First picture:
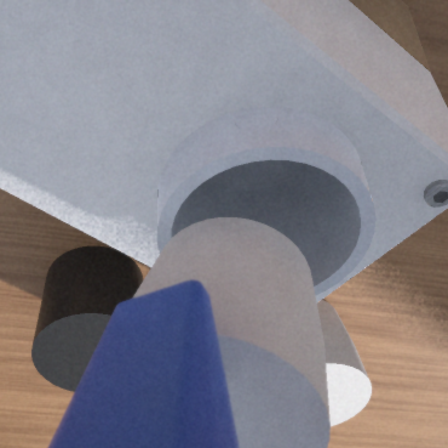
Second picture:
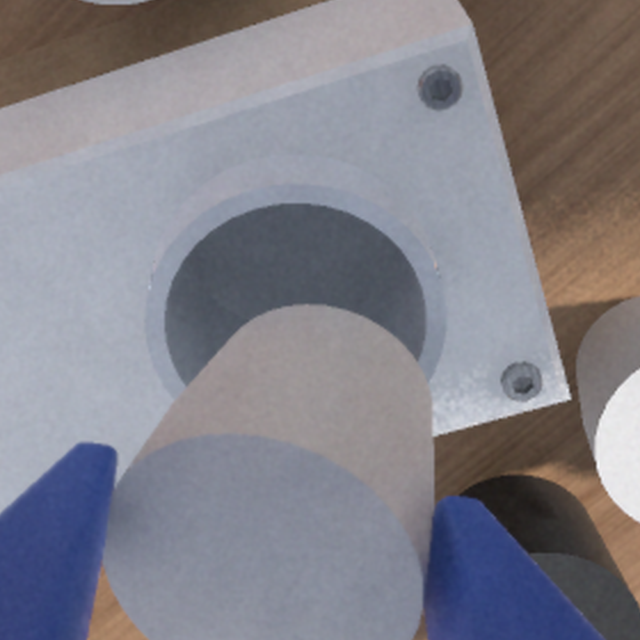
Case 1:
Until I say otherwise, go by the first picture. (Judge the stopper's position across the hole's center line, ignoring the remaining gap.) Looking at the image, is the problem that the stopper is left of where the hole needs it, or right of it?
It's left of it.
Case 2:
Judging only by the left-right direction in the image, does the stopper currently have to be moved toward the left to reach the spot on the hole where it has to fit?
No
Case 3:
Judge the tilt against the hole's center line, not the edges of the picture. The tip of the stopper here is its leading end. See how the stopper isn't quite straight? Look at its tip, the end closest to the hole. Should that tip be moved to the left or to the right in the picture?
Left
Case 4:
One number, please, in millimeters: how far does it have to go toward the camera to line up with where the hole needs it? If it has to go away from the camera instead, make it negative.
+6.3 mm
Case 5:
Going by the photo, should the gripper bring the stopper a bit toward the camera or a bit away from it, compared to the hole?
A bit toward the camera, 6.3 mm.
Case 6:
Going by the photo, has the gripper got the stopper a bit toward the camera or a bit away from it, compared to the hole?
A bit away from the camera, 6.3 mm.
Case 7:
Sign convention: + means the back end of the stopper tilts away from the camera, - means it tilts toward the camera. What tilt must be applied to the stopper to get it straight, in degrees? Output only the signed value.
+10.7
